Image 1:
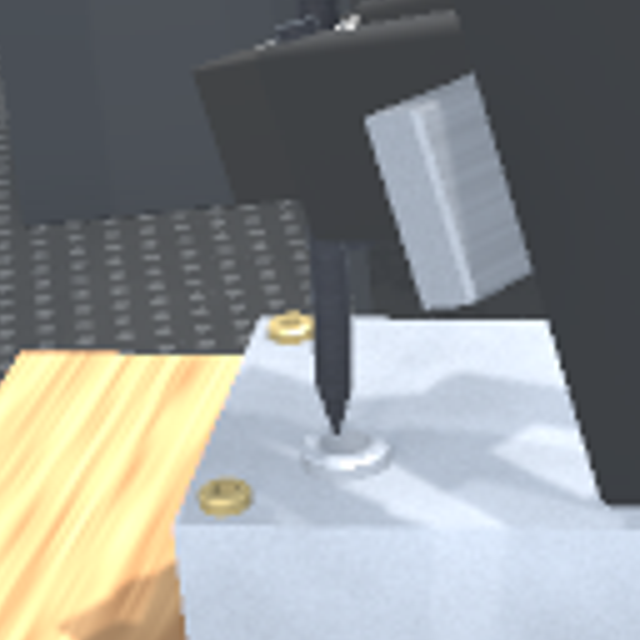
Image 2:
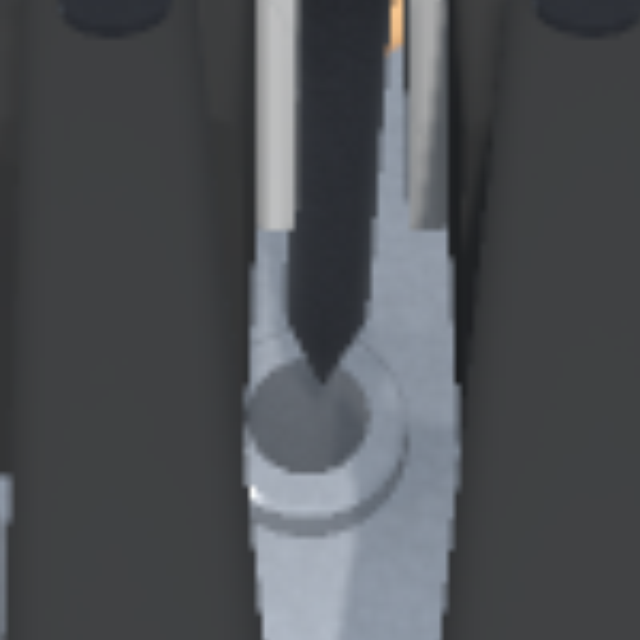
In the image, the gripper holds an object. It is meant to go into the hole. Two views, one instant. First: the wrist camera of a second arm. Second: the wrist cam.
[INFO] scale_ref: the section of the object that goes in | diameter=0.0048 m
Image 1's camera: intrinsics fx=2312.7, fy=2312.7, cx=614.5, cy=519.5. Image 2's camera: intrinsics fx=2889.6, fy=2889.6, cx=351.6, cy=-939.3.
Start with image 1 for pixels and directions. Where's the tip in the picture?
[336, 434]
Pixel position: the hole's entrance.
[345, 442]
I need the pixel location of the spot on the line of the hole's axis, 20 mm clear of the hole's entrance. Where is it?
[333, 297]
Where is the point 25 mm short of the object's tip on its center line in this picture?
[328, 250]
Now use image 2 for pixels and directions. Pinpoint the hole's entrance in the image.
[308, 415]
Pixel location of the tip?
[322, 377]
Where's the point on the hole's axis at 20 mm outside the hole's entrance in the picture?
[305, 205]
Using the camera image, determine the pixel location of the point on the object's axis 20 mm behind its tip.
[334, 170]
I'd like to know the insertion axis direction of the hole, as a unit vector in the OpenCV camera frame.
[0.00, 0.83, 0.56]
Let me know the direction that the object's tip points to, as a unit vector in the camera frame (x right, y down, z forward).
[-0.04, 0.82, 0.57]
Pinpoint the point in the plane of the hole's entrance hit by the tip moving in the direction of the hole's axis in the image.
[322, 379]
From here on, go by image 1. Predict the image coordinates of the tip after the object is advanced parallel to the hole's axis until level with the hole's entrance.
[336, 435]
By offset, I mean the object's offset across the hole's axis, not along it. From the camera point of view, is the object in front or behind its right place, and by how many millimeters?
Behind, 2.1 mm
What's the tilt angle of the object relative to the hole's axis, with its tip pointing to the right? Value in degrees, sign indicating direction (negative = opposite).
-2
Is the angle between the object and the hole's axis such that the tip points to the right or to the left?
left
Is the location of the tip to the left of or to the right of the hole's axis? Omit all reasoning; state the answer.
left
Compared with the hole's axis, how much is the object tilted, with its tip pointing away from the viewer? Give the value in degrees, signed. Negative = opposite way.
-1
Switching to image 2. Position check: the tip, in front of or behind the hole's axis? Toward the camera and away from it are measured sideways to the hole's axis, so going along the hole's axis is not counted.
behind
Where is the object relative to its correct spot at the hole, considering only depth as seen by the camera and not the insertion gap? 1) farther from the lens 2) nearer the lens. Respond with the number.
1
